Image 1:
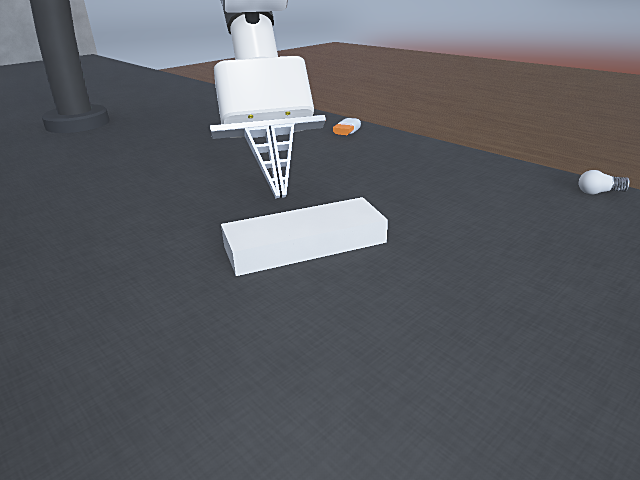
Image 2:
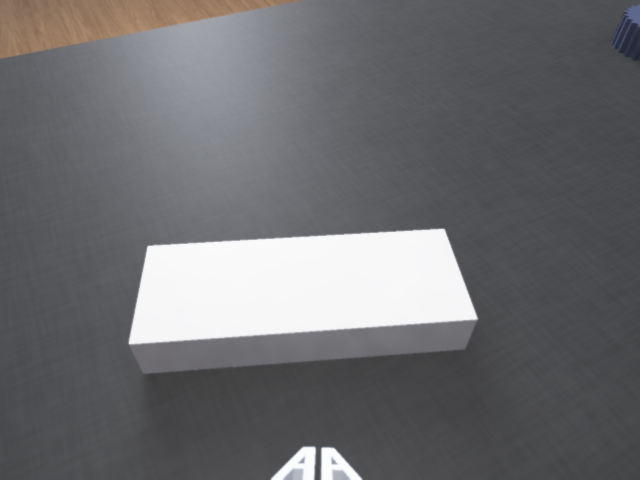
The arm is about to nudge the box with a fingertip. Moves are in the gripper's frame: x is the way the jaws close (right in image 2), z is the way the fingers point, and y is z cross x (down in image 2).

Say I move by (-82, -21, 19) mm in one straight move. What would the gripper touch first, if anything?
Nothing

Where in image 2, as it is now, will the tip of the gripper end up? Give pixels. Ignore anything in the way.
(84, 366)

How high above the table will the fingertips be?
15 mm

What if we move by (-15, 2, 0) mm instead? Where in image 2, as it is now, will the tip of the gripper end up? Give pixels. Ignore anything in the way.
(269, 463)

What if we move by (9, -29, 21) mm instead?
(346, 352)
